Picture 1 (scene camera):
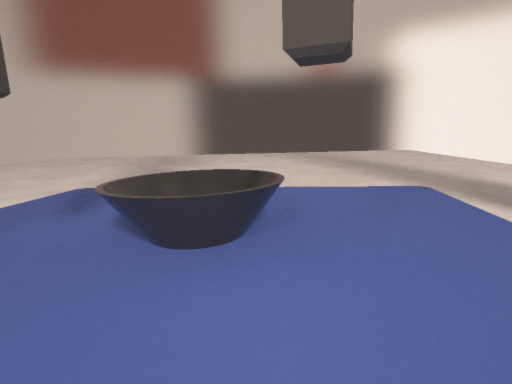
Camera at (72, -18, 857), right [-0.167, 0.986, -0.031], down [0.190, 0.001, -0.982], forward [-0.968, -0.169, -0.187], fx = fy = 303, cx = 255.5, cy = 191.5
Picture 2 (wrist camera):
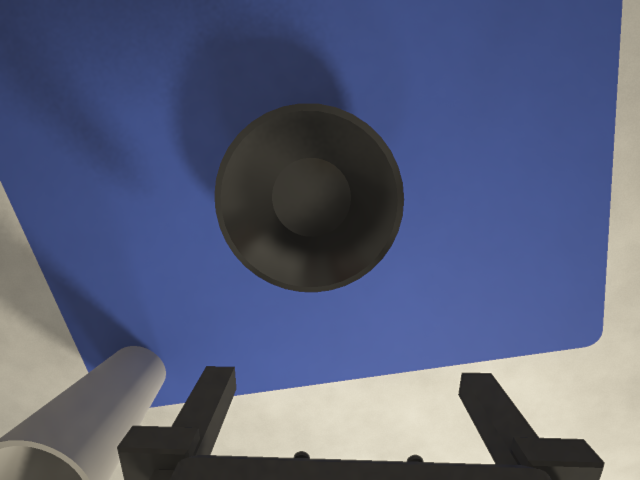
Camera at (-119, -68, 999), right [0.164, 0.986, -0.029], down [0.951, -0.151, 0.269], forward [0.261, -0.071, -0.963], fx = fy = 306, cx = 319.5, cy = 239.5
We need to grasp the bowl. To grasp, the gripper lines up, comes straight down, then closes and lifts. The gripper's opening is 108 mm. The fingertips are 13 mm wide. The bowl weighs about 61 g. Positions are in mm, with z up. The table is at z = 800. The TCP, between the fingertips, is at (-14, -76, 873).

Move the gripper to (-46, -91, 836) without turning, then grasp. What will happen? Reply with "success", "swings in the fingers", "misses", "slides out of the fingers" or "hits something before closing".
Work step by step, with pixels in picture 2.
Open fingertips: (215, 288) and (401, 291)
Their height above the table: 36 mm
Way in: clear.
Between the pads: nothing. They close 4 mm short of it.
Answer: misses
